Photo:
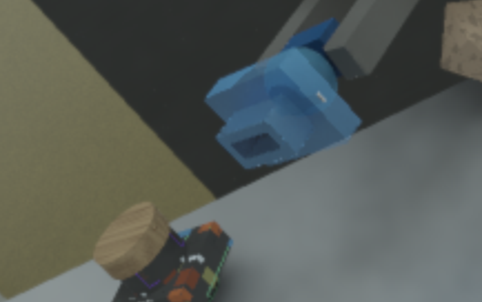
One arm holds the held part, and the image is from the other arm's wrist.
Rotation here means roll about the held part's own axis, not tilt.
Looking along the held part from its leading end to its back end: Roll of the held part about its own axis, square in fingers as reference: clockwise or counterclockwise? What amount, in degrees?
6° counterclockwise

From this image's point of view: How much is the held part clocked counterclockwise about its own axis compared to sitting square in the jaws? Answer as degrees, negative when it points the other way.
6
